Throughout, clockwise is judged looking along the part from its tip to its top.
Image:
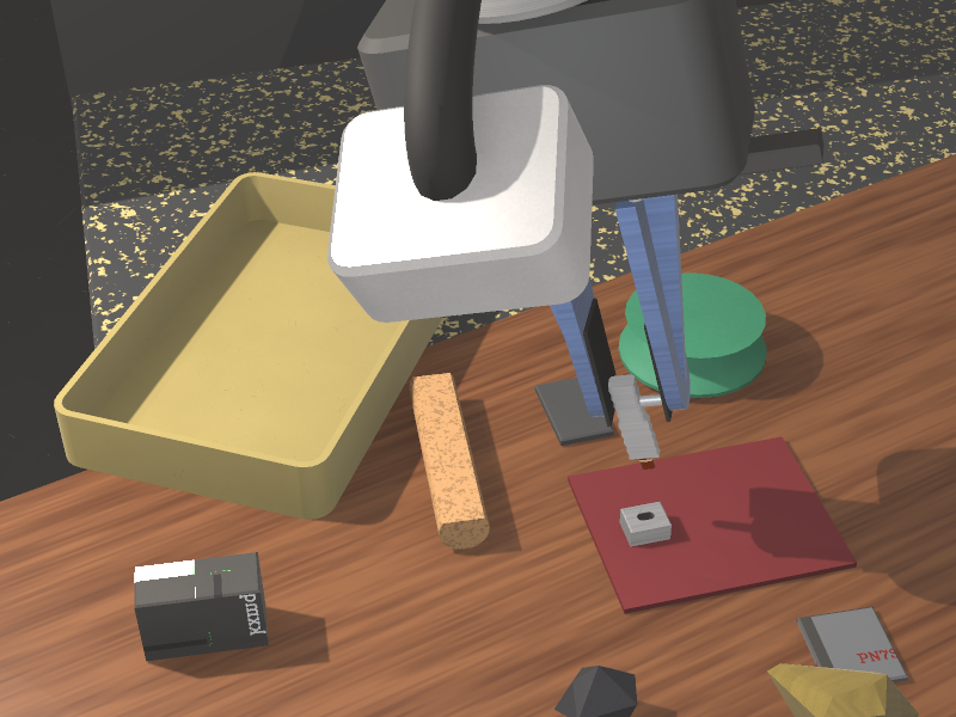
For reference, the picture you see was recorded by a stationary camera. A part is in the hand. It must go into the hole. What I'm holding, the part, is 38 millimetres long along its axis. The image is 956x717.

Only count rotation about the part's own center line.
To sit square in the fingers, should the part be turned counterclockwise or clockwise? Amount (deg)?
0°
